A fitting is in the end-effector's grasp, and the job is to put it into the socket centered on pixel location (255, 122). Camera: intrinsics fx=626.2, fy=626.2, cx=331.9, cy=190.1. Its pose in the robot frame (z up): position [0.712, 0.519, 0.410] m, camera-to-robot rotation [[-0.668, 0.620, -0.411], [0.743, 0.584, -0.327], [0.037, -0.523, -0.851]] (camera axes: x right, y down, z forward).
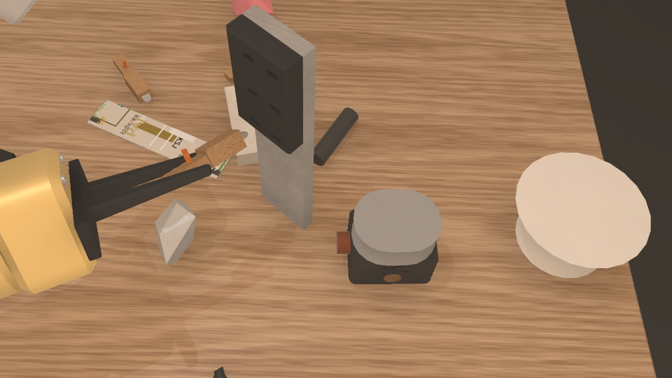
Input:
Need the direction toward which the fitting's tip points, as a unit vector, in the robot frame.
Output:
[-0.99, 0.02, -0.16]
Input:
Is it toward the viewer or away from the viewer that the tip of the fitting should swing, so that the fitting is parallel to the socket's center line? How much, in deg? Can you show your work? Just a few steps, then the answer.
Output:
If it were straight, the fitting would be seen about 68° from end-on
It's seen about 61° from end-on
Its back end leans 68 - 61 = 7° toward the viewer, so its tip points away from the viewer
Answer: toward, 7°
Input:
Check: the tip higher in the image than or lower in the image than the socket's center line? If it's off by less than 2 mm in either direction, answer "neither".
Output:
neither
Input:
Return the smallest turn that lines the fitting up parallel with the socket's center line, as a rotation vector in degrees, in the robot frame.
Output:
[0, 9, 1]
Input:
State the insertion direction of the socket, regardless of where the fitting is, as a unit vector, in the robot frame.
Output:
[-1.00, 0.00, 0.00]
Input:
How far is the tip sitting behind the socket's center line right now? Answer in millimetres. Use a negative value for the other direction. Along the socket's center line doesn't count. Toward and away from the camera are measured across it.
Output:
+6.8
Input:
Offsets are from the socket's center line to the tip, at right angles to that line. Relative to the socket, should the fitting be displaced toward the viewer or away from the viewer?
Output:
Toward the viewer
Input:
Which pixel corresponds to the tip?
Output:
(245, 132)
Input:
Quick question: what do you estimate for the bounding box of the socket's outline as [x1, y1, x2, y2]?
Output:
[251, 117, 260, 128]
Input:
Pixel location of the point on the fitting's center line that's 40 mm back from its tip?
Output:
(192, 166)
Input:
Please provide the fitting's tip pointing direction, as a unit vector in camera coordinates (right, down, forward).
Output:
[0.67, -0.52, 0.54]
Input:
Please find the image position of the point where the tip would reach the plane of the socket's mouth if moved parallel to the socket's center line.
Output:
(253, 126)
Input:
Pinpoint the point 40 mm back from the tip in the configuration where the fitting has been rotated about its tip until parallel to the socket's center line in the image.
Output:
(194, 174)
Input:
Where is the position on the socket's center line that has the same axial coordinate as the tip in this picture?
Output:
(248, 129)
